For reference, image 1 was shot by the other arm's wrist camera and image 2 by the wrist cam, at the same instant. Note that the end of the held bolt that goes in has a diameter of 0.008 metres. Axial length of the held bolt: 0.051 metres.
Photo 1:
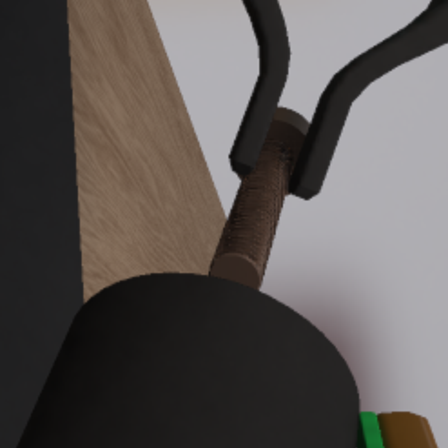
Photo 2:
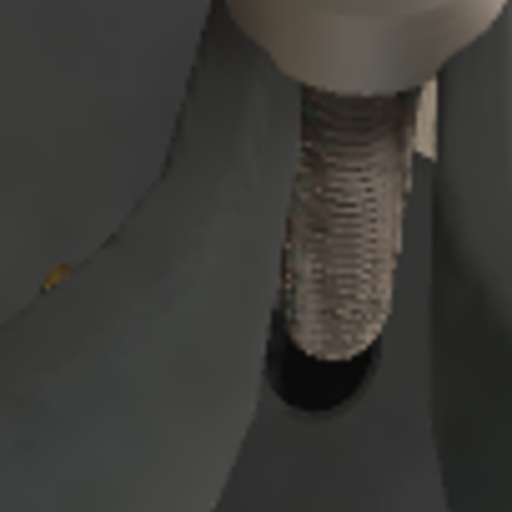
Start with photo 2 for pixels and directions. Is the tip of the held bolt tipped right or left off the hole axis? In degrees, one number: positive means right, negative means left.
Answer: -3
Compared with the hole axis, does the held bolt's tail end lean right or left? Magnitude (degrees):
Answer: 3° right
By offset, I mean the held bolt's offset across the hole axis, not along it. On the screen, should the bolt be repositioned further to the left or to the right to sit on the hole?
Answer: It should be repositioned further to the left.
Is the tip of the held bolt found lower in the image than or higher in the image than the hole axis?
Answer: higher
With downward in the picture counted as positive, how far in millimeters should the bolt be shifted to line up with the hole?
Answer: +1.2 mm
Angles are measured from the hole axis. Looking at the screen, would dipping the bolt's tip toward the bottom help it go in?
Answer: No
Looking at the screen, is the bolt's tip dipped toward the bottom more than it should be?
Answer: Yes
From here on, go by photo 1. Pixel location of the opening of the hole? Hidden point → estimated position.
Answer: (189, 383)
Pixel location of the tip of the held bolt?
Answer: (234, 278)
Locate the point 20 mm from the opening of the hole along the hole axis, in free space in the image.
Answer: (223, 271)
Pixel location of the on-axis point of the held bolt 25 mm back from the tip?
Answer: (258, 203)
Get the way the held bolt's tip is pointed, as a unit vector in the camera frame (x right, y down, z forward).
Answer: [-0.22, 0.26, -0.94]
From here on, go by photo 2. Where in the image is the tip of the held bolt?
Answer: (334, 298)
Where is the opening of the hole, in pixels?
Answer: (316, 342)
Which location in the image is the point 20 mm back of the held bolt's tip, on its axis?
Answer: (346, 164)
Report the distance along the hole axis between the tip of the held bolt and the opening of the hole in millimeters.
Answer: 20.9 mm
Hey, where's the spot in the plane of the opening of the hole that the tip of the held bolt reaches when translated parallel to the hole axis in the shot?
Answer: (341, 324)
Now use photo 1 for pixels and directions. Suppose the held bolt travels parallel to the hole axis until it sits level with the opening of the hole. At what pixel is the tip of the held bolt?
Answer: (200, 395)
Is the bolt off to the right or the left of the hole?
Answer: It's off to the right.
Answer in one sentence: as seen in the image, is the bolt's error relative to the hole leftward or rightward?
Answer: Its error is rightward.
